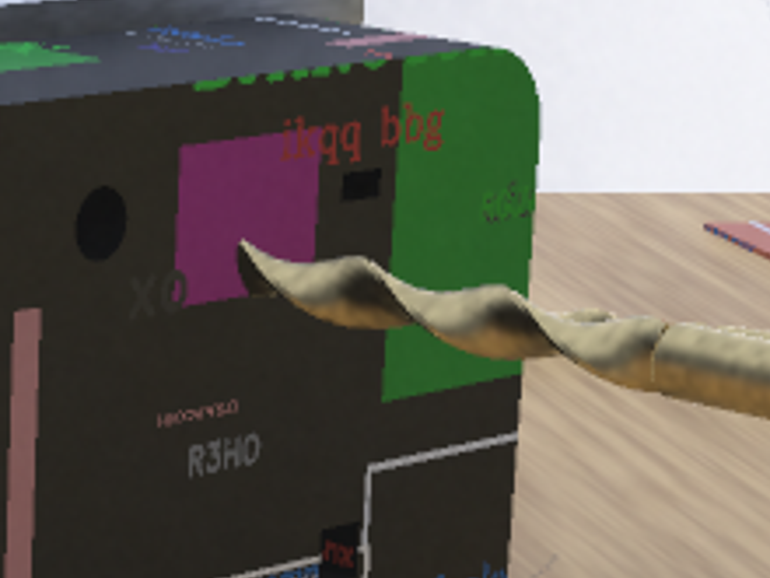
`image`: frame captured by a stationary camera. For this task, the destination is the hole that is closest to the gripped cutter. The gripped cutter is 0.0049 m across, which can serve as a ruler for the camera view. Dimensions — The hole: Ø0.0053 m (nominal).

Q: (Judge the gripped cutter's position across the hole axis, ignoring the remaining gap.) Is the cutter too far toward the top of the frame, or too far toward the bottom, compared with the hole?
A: Too far toward the bottom

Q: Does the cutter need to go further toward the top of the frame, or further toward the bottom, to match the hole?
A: Further toward the top

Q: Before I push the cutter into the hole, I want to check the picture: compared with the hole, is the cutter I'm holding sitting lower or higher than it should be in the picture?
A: lower

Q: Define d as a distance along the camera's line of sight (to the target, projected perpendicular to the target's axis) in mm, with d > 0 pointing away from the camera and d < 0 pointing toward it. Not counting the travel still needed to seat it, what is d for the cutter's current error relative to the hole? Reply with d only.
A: 3

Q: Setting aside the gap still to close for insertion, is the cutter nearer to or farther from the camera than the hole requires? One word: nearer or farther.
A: farther
